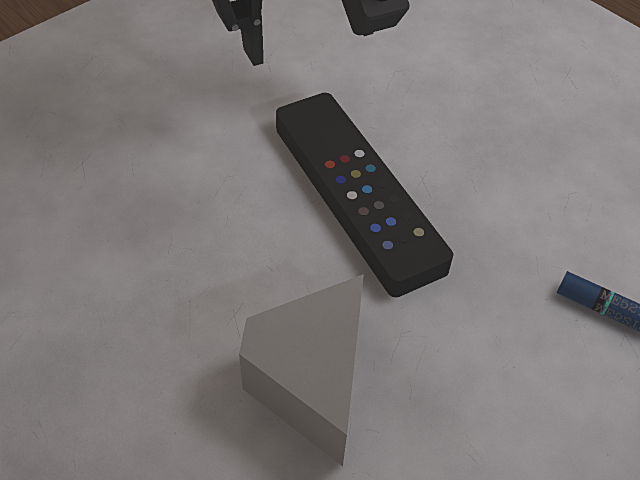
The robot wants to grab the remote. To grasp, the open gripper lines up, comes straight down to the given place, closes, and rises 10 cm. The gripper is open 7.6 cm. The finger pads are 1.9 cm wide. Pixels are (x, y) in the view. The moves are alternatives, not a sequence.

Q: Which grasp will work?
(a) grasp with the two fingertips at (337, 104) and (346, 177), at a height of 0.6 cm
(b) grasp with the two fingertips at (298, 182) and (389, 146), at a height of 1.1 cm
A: (b)

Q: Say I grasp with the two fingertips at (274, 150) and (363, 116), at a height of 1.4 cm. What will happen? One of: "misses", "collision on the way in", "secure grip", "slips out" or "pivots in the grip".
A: secure grip

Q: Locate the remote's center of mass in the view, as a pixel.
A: (357, 186)

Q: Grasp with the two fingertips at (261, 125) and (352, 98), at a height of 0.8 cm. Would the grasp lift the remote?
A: Yes.

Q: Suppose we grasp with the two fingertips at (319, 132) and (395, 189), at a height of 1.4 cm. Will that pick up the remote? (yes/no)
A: no

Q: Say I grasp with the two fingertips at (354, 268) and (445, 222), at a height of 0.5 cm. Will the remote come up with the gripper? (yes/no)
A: yes

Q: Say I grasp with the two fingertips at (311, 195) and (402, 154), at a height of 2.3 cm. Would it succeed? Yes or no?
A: No

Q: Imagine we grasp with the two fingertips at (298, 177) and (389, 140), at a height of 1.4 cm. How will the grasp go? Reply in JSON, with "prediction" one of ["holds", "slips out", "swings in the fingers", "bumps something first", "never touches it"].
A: {"prediction": "holds"}

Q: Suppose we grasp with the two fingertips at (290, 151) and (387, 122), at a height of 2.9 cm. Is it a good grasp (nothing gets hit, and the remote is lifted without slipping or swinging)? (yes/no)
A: no
